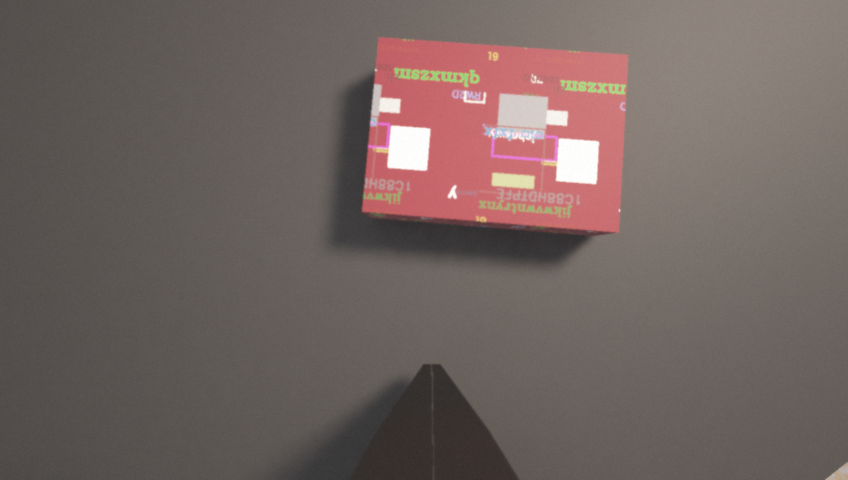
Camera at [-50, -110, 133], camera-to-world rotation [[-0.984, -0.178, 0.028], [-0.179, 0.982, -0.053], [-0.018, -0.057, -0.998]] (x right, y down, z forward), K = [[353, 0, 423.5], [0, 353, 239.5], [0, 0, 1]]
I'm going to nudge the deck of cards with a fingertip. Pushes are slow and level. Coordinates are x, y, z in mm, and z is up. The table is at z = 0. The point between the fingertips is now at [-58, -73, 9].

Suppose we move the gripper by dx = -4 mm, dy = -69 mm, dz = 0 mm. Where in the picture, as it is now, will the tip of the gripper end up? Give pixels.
[478, 178]

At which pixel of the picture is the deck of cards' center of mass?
[491, 141]

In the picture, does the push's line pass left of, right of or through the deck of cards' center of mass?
Through it

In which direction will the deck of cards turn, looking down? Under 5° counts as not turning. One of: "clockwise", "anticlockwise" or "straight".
straight
